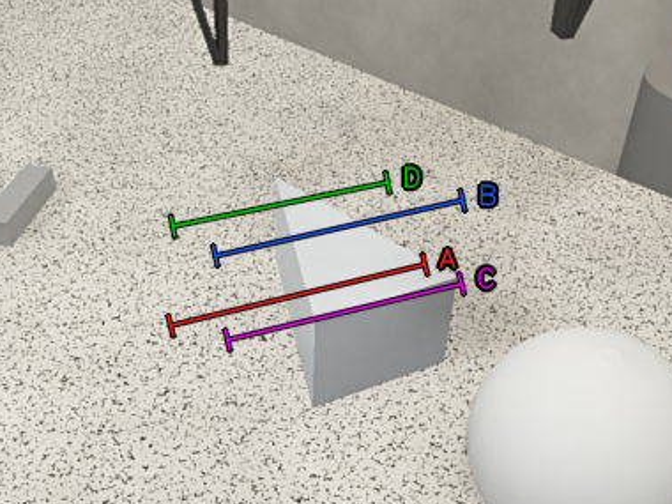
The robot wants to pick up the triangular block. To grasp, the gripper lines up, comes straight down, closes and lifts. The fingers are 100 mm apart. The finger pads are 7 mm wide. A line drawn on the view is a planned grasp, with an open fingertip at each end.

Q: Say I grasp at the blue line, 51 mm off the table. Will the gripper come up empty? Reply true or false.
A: true
